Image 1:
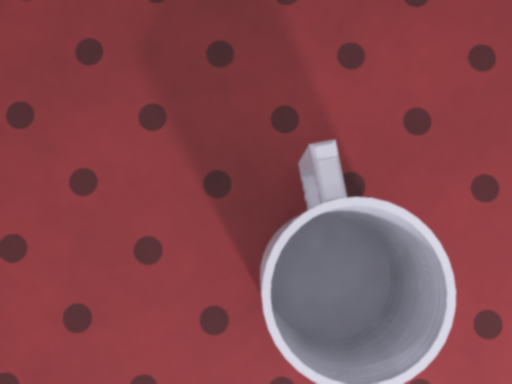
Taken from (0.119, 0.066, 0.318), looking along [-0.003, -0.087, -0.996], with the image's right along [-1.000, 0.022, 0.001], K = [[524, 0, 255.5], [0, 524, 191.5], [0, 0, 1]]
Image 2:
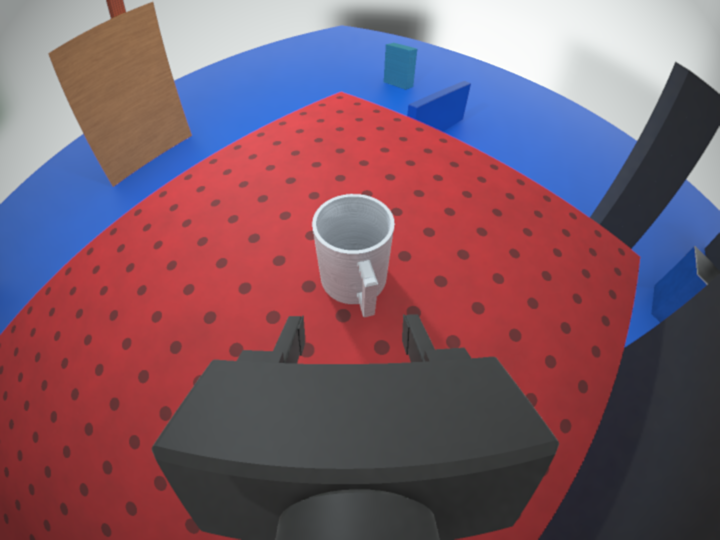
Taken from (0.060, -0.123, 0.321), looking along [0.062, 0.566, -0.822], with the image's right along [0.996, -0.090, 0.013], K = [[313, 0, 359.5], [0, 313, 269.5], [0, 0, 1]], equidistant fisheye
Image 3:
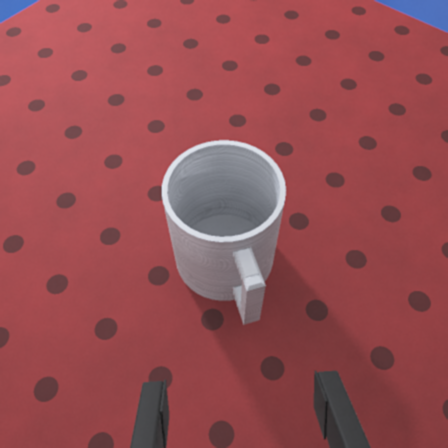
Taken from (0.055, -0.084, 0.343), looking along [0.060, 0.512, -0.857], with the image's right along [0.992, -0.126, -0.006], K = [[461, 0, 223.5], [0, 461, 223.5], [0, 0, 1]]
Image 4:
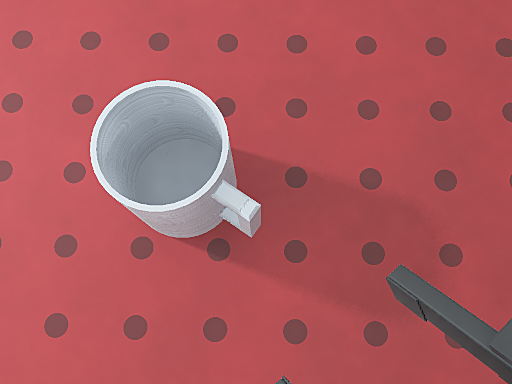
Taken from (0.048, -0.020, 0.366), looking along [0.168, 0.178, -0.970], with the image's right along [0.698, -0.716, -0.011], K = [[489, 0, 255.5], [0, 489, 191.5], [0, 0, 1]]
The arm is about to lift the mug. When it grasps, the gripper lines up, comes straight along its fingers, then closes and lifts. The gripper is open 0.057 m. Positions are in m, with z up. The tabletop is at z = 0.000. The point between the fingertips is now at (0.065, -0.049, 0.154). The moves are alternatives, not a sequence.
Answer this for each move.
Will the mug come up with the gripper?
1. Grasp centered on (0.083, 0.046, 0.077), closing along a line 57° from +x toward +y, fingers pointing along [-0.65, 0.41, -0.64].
No
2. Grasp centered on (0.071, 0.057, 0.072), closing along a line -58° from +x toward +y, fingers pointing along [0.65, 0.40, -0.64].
No
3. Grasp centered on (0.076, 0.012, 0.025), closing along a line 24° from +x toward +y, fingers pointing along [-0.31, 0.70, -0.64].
No
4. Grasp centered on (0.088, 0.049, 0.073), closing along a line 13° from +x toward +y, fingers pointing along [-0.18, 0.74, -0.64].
Yes
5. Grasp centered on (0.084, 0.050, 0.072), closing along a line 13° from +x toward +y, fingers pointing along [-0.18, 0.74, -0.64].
Yes
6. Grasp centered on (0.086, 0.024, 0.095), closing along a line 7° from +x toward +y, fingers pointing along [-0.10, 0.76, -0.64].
No
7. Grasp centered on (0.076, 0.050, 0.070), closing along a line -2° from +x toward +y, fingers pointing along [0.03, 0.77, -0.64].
Yes
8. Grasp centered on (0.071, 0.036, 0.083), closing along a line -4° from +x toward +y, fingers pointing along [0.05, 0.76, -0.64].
Yes
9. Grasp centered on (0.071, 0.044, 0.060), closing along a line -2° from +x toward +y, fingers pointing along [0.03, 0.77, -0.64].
Yes
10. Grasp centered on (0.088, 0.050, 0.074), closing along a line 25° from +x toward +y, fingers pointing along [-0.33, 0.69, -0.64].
Yes
